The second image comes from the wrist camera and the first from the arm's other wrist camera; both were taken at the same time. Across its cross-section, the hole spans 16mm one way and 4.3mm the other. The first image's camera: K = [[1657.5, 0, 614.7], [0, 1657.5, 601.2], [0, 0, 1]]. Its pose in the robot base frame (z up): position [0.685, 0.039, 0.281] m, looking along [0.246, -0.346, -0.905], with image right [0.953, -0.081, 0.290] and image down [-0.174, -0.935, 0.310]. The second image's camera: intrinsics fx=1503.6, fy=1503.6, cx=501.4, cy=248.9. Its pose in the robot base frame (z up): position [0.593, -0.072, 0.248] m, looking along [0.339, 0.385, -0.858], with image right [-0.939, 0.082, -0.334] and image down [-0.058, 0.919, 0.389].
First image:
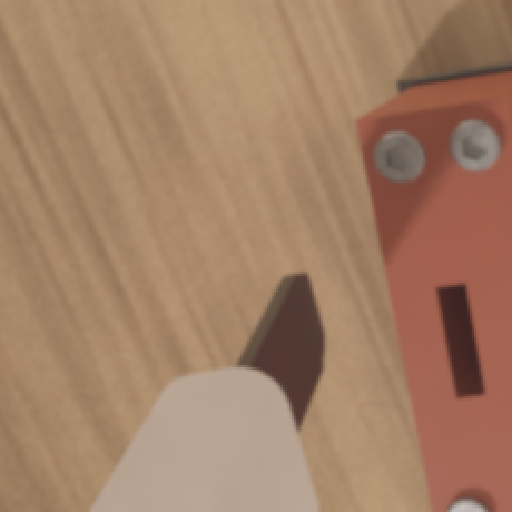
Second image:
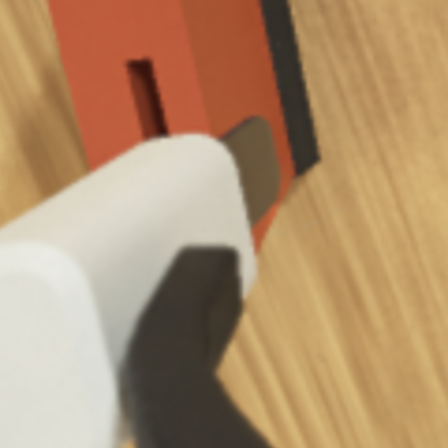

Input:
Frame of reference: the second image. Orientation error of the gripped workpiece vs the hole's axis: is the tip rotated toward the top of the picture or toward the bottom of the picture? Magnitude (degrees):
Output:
8° down
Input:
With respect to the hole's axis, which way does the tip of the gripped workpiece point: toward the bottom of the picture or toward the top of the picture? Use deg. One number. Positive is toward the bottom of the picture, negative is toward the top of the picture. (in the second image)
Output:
8
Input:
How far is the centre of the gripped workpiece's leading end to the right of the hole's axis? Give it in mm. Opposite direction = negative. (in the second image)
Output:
19.8
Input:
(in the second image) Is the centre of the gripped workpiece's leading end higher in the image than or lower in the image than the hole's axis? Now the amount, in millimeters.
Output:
5.9 mm lower
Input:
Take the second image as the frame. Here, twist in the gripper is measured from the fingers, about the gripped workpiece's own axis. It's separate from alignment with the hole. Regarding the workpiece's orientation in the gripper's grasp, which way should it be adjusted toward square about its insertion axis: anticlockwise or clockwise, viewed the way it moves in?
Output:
Clockwise
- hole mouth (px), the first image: (461, 341)
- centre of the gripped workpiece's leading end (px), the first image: (313, 303)
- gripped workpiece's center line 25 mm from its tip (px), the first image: (282, 370)
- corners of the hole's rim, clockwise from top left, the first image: (435, 287), (465, 283), (486, 394), (456, 399)
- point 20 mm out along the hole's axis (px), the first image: (444, 376)
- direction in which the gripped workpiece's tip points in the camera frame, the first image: [0.00, -0.49, 0.87]
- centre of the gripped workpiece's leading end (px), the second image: (273, 150)
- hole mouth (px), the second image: (149, 108)
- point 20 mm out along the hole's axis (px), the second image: (116, 146)
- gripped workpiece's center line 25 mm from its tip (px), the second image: (238, 181)
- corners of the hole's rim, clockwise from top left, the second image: (124, 61), (151, 57), (173, 154), (147, 157)
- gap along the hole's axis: 2.9 mm
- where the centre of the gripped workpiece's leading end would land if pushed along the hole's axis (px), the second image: (276, 144)
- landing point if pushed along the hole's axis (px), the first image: (317, 298)
